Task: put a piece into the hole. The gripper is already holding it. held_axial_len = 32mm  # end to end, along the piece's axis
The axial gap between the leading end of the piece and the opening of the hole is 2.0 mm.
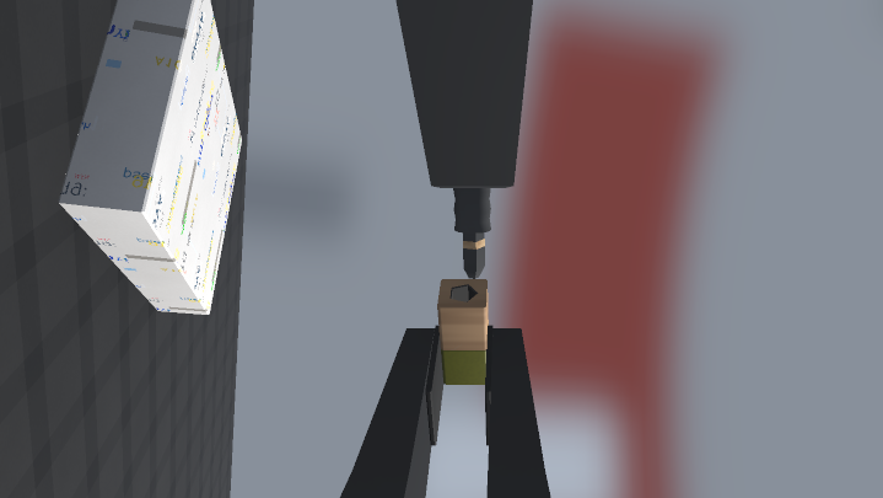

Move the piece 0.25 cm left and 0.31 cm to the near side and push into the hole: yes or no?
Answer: No. Swing the piece's rear end 15 degrees to the near side, pivoting on its leading end. Then make that move, and push it straight in.

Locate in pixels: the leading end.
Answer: x=473, y=277

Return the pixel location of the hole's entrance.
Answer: x=463, y=293

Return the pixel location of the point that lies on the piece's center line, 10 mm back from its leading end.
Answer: x=472, y=235

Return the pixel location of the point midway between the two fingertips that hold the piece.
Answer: x=474, y=163

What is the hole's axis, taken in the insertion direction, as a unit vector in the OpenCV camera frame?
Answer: [0.00, 0.82, 0.57]

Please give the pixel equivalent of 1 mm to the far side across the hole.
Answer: 2.8

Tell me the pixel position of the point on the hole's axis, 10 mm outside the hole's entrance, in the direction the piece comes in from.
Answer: x=461, y=256

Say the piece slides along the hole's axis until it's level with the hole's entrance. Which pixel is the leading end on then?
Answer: x=473, y=283
